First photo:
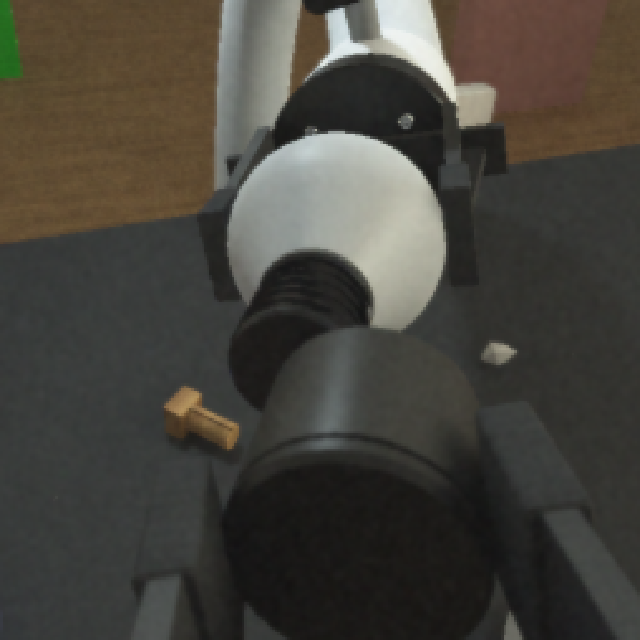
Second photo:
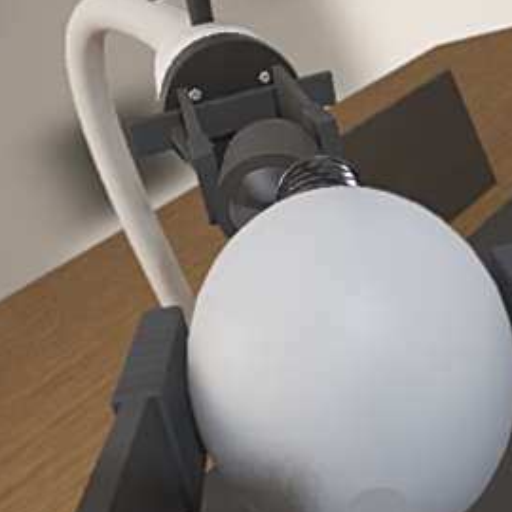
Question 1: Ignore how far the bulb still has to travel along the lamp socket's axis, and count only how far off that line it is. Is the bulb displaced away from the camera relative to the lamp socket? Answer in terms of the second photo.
No
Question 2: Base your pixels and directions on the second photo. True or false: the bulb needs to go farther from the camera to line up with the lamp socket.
True
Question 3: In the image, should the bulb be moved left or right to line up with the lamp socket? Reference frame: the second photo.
Left
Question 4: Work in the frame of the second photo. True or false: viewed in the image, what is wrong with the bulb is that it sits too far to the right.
True
